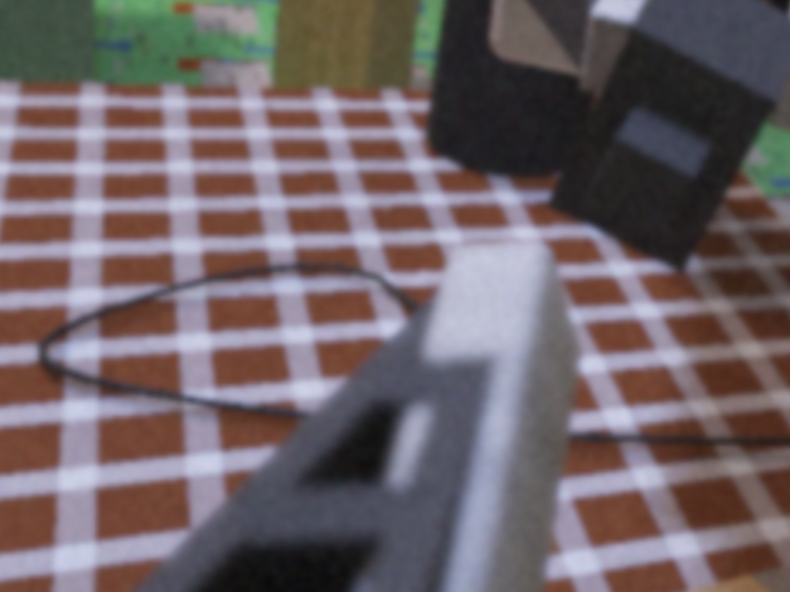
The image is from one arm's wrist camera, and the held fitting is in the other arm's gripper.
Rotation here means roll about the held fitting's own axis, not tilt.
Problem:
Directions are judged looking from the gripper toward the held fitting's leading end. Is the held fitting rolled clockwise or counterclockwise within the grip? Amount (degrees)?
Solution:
counterclockwise, 15.1°
